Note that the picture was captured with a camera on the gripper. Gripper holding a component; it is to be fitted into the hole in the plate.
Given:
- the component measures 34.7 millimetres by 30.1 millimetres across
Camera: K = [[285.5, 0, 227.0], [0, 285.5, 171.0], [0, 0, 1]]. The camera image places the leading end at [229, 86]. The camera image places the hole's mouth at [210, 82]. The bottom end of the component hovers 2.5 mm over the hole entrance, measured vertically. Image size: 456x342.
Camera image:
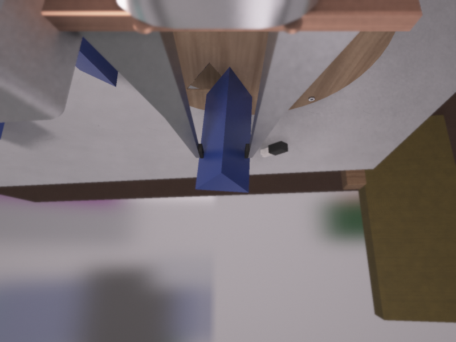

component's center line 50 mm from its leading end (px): [224, 147]
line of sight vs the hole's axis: 56 degrees
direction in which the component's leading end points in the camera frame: [0.07, -0.92, 0.40]
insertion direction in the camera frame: [0.00, -0.96, 0.28]
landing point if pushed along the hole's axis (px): [229, 83]
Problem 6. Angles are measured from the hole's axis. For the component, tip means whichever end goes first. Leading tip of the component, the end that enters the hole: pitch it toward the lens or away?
Toward the lens
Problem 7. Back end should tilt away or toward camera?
away
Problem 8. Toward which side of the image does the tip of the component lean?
Right
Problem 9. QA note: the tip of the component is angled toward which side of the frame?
Right
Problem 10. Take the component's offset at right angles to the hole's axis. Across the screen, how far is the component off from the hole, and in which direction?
14 mm to the right
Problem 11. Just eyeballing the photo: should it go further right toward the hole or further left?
It should go further left.
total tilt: 8 degrees
